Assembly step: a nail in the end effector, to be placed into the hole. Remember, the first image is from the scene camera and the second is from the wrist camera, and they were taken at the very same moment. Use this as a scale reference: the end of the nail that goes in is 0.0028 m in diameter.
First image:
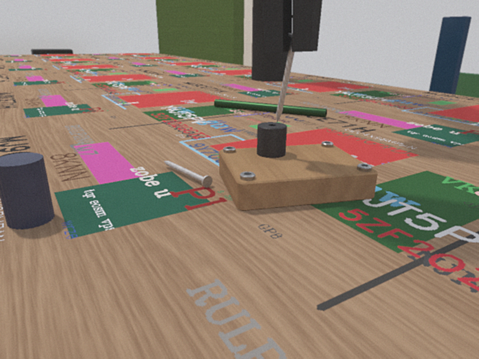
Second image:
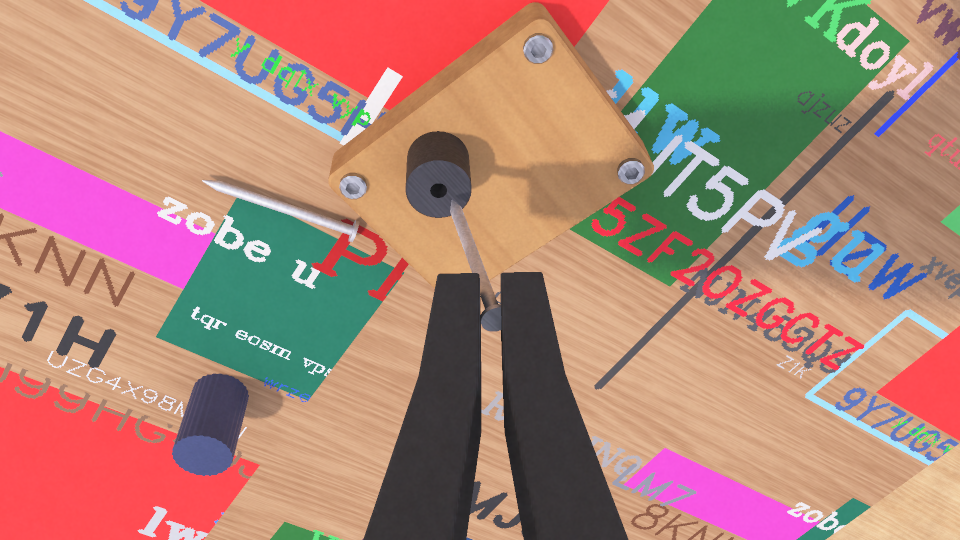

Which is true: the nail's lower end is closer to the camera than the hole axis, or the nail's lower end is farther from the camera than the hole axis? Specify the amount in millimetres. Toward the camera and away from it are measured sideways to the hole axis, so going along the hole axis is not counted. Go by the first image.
Closer, 2 mm

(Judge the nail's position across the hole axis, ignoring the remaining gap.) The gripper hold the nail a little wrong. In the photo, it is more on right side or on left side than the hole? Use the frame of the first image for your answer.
Right side

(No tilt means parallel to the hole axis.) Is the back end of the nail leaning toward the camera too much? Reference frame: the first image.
Yes

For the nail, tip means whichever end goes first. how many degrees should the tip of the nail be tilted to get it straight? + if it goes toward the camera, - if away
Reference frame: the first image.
+6°

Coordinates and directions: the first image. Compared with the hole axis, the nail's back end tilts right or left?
Right
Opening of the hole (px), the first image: (272, 125)
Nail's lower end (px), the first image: (277, 121)
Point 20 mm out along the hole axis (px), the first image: (273, 86)
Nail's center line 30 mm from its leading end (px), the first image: (289, 62)
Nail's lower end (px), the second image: (452, 200)
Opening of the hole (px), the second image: (438, 190)
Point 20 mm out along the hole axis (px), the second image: (439, 236)
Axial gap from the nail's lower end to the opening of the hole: 2 mm
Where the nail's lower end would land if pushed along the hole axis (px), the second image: (452, 195)
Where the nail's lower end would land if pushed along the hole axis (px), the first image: (277, 126)
